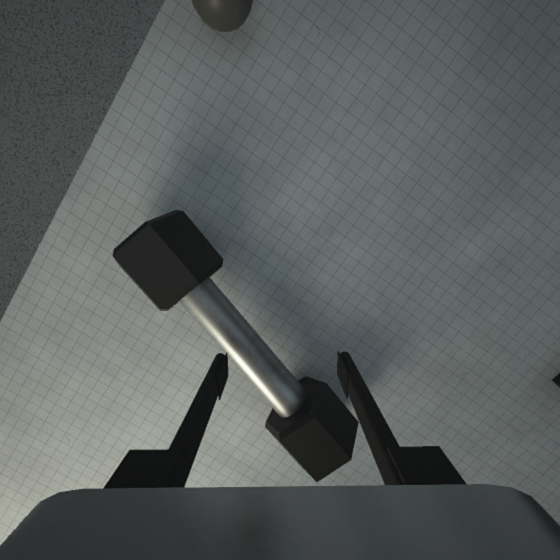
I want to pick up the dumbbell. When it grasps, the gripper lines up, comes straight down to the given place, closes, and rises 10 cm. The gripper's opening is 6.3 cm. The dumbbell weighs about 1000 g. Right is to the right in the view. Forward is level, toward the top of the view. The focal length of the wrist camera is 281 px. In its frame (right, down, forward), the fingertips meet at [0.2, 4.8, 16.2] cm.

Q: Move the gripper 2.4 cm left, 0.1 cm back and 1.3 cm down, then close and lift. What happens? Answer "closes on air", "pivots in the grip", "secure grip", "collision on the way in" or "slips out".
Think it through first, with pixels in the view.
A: Open fingertips: [193, 356] and [294, 355]
Their height above the table: 3.1 cm
Way in: clear.
The fingers overlap it by 0.4 cm from their tips.
They meet a corner or a slope.
That's too steep for friction to hold.
Answer: slips out
